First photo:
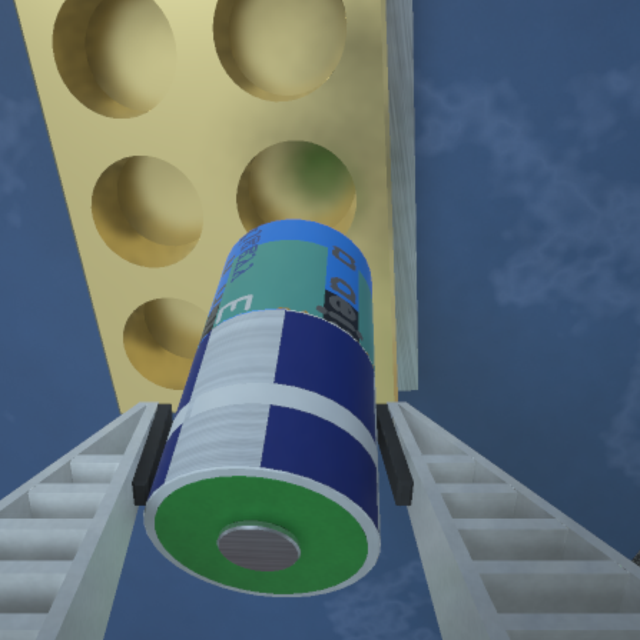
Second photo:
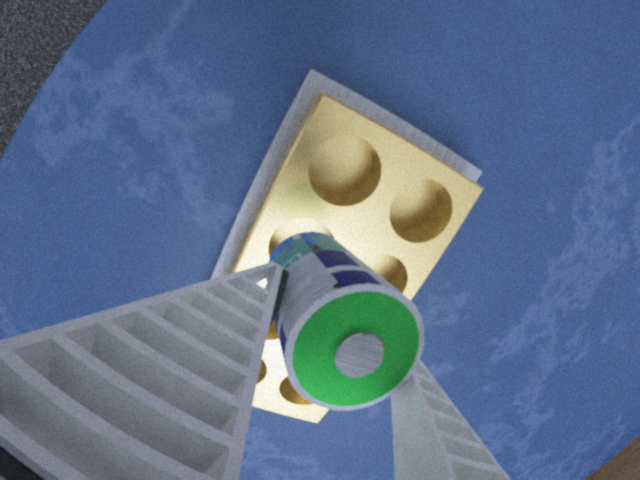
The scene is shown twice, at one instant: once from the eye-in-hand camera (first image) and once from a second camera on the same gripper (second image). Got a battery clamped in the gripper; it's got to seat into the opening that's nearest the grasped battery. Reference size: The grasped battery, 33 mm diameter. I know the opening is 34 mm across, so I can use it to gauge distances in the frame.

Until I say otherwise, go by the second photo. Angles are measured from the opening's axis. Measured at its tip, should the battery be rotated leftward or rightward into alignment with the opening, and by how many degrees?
Rightward, 8.2°
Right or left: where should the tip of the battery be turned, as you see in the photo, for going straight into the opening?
right
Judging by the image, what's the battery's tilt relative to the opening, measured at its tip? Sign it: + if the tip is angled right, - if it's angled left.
-8.2°
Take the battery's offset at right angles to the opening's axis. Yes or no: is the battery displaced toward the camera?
Yes
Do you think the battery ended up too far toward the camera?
Yes
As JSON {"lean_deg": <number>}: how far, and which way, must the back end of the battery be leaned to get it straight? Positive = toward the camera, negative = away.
{"lean_deg": -11.0}
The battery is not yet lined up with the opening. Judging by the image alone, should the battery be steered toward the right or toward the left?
Toward the left
